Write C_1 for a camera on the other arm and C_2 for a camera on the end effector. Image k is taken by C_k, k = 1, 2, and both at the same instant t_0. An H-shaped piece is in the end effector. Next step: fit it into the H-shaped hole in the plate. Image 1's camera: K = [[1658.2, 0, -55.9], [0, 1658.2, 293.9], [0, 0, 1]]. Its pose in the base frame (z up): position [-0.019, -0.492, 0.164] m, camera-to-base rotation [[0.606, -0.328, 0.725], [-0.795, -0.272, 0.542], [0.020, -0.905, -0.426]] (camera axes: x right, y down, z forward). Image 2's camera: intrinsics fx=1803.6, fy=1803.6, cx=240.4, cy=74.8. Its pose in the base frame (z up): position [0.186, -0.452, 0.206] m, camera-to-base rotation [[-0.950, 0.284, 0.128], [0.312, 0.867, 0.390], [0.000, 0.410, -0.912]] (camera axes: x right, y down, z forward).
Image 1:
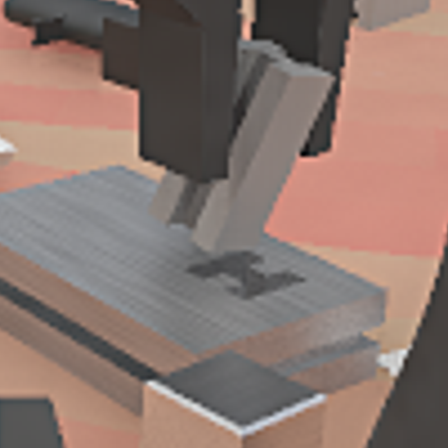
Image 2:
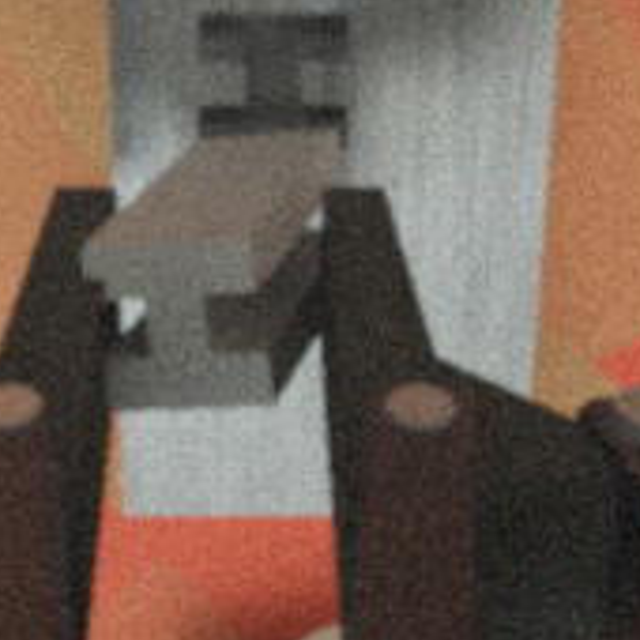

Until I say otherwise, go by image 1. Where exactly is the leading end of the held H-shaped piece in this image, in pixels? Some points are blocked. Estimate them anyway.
[201, 230]

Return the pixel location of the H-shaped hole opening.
[245, 274]

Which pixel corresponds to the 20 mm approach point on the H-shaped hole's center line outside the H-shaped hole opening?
[258, 157]

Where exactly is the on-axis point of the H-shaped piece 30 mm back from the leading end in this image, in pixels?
[276, 63]

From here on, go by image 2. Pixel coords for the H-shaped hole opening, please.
[273, 83]

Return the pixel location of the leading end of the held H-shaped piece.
[277, 204]

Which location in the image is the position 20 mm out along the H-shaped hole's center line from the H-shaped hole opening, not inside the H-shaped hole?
[277, 184]

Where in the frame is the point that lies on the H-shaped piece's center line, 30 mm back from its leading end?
[181, 321]

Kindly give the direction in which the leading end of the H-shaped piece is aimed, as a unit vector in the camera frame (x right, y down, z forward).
[0.27, -0.23, 0.94]

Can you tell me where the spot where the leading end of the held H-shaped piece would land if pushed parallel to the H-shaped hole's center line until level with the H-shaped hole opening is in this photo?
[276, 184]

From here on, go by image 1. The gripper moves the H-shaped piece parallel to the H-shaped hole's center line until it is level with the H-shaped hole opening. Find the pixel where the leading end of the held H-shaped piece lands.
[199, 252]

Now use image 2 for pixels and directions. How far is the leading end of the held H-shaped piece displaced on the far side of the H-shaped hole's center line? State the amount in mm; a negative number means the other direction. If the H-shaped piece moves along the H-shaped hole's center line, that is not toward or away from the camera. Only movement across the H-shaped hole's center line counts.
11

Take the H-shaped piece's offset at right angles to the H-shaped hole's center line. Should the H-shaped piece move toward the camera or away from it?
toward

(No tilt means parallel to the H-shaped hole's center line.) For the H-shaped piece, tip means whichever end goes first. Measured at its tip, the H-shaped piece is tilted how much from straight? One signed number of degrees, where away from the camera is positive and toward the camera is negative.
+11°

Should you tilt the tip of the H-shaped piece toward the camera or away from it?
toward

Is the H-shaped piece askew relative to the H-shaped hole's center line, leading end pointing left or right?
right

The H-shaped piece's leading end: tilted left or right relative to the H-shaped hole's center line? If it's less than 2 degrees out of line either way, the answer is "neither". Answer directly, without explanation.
right

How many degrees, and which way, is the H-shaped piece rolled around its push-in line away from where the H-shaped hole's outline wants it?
11° counterclockwise.

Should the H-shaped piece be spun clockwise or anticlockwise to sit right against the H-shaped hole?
clockwise

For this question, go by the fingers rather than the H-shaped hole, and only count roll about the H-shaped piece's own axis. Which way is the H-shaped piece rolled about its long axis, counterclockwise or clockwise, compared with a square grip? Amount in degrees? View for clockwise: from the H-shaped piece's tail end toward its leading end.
counterclockwise, 9 degrees
